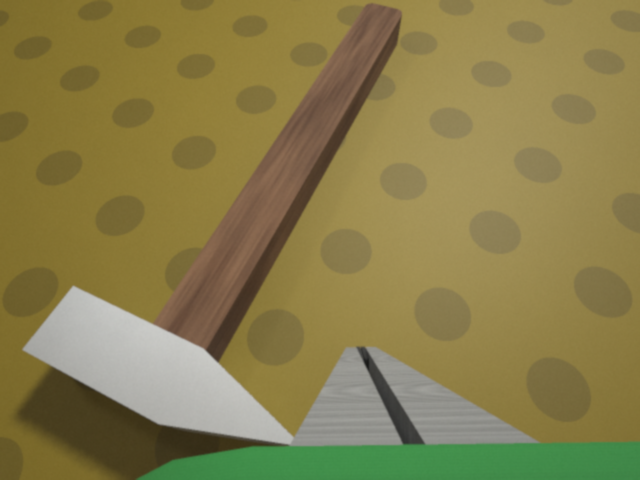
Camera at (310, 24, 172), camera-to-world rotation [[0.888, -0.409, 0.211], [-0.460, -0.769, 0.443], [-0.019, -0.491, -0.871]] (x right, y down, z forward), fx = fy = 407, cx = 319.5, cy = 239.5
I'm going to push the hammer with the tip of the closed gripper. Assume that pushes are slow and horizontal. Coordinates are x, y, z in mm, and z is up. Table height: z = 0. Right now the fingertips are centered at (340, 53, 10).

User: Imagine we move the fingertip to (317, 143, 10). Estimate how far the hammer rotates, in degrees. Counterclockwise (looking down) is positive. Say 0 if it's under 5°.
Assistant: 29

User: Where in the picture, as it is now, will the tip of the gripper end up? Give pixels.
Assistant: (224, 208)

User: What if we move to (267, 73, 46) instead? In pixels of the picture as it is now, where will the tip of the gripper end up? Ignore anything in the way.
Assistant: (126, 375)
